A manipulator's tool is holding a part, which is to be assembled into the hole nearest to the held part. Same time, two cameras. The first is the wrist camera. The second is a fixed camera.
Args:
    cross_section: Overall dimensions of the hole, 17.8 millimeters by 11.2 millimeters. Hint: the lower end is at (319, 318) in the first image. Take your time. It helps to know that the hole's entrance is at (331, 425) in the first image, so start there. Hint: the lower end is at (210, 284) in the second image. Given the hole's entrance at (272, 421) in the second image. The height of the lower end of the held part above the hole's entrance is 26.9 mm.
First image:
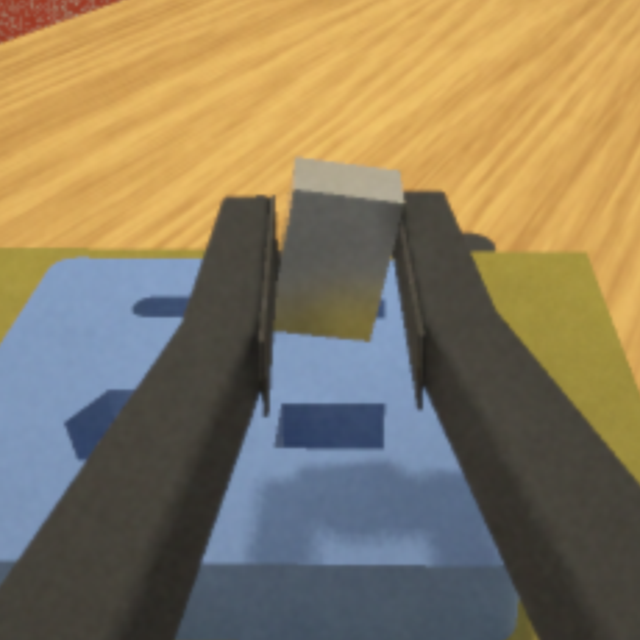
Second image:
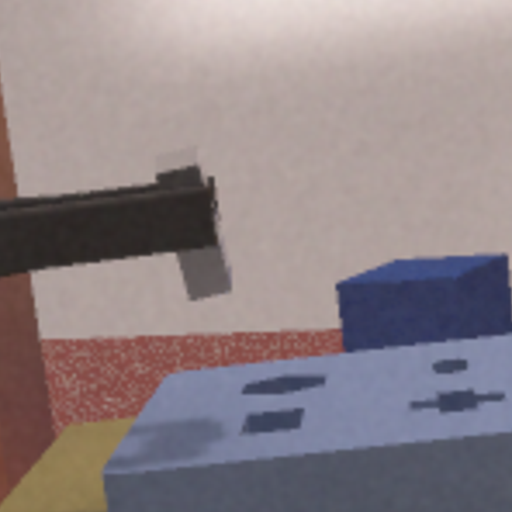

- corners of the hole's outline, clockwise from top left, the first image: (281, 402), (384, 403), (384, 449), (273, 448)
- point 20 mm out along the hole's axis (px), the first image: (328, 325)
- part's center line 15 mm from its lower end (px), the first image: (336, 235)
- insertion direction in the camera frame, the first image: [0.00, 0.91, 0.42]
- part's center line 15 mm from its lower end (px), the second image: (190, 208)
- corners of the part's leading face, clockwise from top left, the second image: (190, 277), (231, 267), (232, 291), (189, 302)
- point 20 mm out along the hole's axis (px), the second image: (259, 316)
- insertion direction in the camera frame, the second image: [0.12, 0.98, 0.18]
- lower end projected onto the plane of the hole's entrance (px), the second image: (229, 425)
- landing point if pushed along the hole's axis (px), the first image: (324, 460)
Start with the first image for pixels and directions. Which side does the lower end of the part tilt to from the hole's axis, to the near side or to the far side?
far side
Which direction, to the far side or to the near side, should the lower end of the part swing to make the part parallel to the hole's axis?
near side
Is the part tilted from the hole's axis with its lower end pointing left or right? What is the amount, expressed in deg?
10° left
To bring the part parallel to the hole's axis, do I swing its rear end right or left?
left
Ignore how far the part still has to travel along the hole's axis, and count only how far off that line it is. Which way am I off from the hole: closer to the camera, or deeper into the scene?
Closer to the camera.
